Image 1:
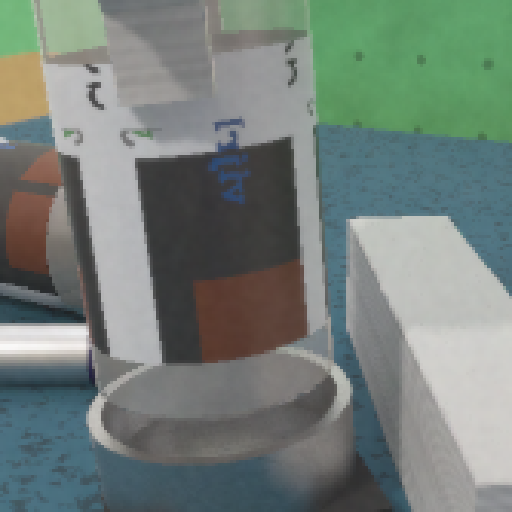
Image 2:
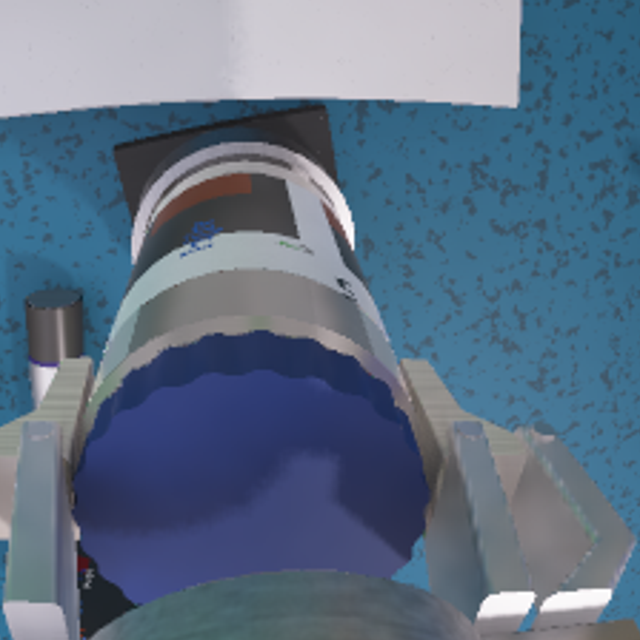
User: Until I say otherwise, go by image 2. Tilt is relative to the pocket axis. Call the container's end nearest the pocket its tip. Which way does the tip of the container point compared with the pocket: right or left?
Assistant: Right
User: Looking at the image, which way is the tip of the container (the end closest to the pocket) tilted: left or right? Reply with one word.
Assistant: right
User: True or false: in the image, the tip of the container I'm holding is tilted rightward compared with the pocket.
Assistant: True
